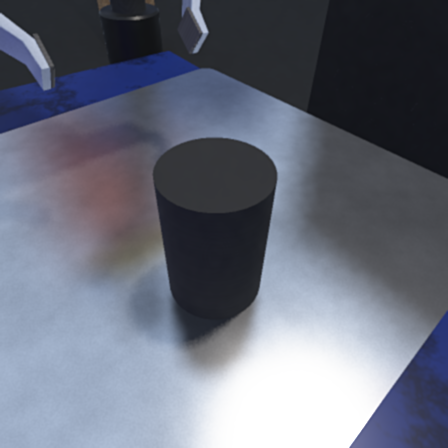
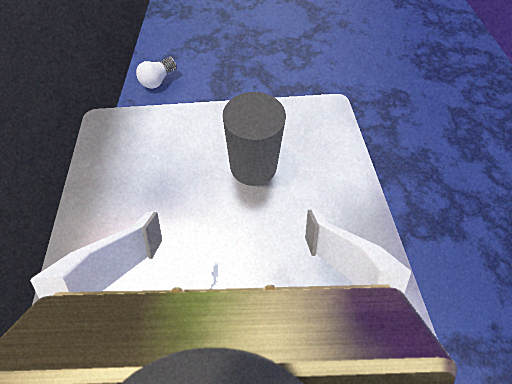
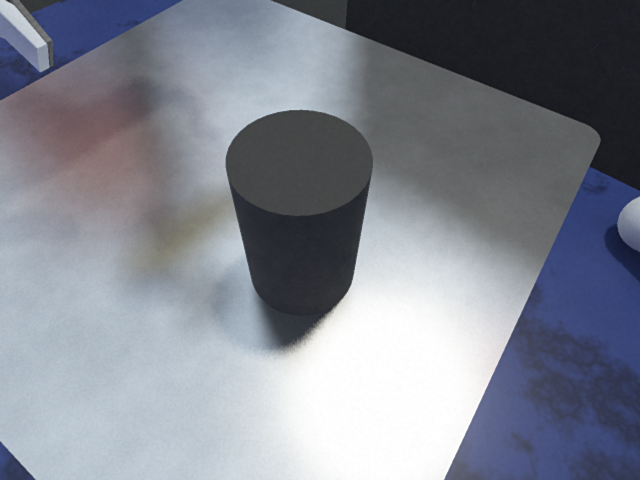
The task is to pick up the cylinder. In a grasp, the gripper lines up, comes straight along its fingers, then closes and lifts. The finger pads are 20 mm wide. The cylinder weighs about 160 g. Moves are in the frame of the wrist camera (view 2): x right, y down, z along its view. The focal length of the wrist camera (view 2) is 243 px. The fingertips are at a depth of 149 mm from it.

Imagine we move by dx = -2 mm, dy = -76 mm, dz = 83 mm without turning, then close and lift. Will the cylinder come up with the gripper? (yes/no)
yes

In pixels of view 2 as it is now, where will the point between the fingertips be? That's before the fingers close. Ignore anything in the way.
(239, 133)

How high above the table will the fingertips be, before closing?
50 mm

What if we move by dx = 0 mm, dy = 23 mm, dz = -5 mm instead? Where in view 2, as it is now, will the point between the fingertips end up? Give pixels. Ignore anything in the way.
(233, 264)

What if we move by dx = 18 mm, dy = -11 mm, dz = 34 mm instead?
(261, 204)

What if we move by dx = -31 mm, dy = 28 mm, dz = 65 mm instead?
(205, 247)

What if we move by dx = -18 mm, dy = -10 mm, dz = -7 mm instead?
(201, 210)
